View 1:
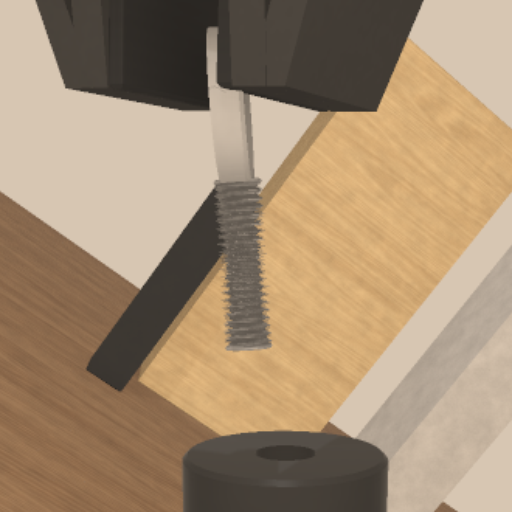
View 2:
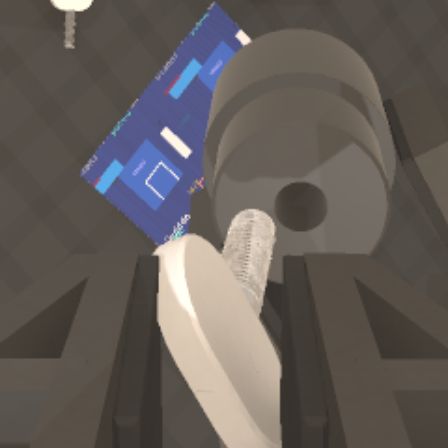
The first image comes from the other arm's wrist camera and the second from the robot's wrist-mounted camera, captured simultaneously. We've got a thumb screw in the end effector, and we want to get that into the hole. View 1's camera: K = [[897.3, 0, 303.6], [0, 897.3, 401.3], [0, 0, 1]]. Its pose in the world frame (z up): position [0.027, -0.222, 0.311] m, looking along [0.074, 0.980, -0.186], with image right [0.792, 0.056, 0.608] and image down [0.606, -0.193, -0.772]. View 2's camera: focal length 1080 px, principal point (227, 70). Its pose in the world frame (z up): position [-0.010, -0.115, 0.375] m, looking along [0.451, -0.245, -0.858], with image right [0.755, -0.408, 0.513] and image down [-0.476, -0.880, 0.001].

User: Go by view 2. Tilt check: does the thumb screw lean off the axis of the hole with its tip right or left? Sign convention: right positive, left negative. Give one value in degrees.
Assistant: +5
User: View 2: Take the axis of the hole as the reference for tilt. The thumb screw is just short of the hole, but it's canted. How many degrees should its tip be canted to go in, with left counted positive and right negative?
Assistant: +5°
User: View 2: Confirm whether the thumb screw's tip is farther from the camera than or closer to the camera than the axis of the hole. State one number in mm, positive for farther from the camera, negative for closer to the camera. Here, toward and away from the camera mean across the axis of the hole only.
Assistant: -1.4
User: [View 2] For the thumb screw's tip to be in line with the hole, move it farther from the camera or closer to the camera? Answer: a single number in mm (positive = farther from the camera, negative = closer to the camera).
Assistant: +1.4
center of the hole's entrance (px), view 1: (285, 452)
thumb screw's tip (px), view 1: (248, 348)
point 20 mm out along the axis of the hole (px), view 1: (287, 197)
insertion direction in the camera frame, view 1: [-0.01, 0.98, 0.19]
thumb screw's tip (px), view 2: (253, 229)
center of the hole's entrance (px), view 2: (300, 206)
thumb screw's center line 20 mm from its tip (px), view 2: (222, 355)
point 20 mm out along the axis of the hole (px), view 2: (306, 317)
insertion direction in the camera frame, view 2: [0.04, -0.29, 0.96]
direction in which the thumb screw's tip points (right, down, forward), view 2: [0.12, -0.28, 0.95]
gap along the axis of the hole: 8.0 mm
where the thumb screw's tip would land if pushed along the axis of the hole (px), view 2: (254, 192)
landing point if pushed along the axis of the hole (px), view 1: (249, 443)
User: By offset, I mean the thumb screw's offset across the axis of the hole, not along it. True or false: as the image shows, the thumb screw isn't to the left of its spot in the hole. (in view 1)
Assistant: False
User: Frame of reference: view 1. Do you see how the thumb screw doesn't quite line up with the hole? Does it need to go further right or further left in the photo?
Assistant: It needs to go further right.
